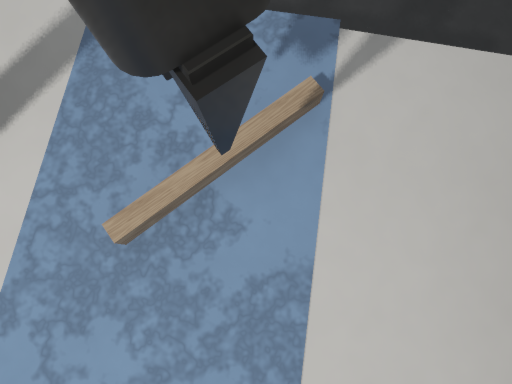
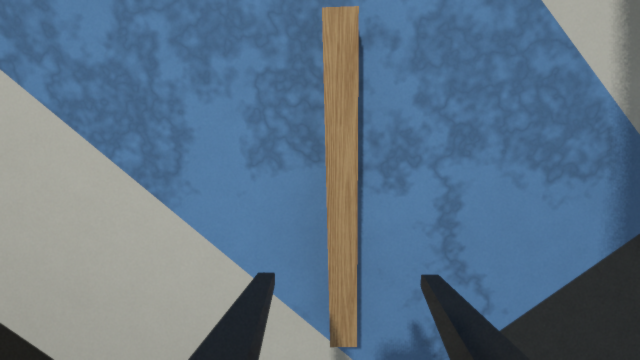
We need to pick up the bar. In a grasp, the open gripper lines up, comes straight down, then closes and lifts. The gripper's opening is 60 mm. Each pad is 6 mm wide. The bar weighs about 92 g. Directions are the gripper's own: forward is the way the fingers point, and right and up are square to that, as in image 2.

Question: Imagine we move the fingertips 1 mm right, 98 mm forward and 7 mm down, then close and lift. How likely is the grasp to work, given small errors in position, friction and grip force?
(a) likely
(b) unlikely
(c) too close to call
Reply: b

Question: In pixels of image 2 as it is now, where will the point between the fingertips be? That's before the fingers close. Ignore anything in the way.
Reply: (339, 205)

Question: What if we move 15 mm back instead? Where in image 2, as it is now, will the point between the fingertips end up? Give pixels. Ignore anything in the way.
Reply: (350, 302)

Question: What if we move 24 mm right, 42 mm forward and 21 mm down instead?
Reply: (385, 267)

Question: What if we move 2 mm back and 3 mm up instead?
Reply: (348, 273)

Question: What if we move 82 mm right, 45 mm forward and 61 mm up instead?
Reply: (513, 117)
